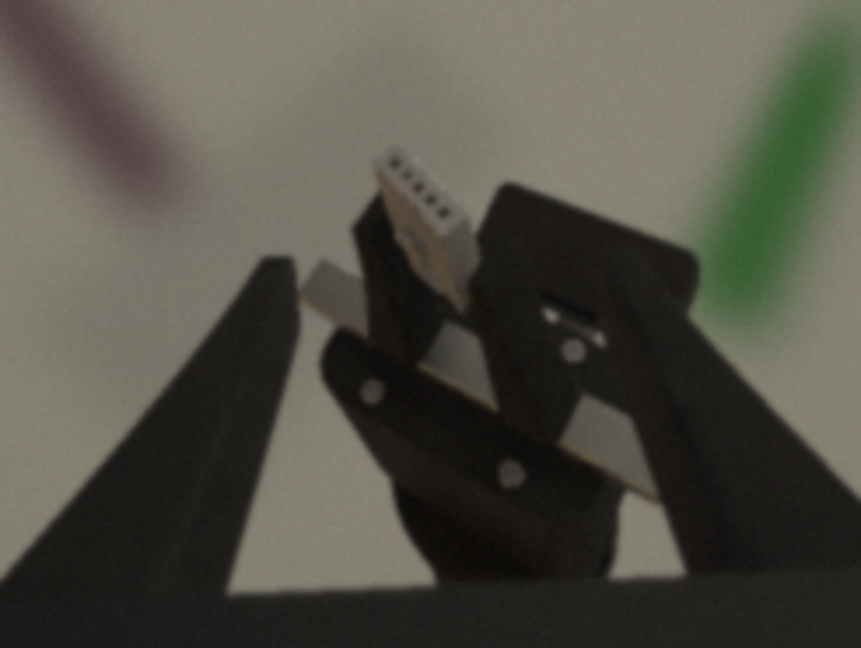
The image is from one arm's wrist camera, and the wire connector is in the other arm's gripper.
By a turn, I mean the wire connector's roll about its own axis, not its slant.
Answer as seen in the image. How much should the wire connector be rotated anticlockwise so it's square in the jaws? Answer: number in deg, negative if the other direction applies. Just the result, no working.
19.8
